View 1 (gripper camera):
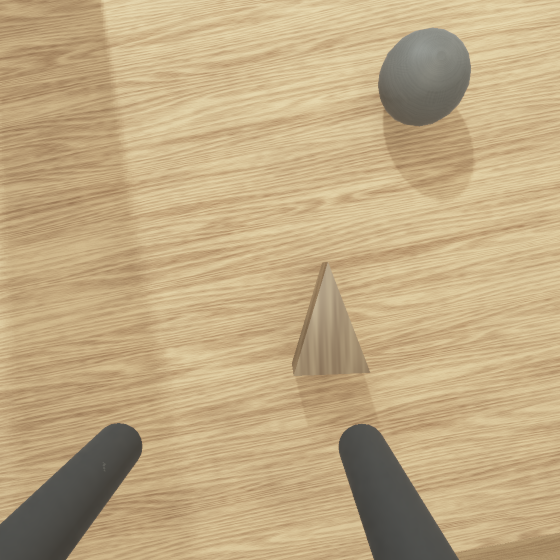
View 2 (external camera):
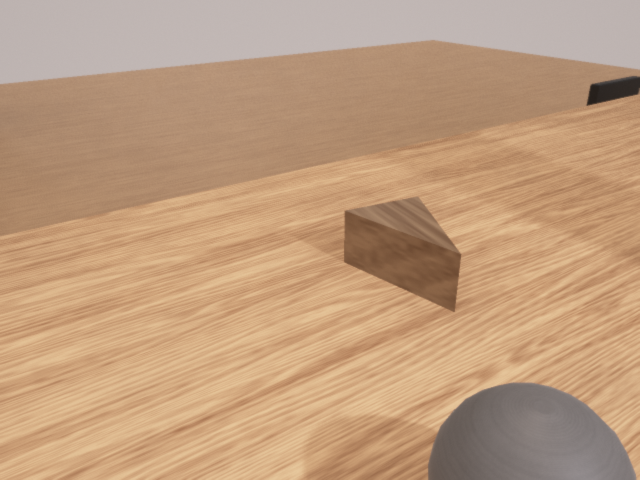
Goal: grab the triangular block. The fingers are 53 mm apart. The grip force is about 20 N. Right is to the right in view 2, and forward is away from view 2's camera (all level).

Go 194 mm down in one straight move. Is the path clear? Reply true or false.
false
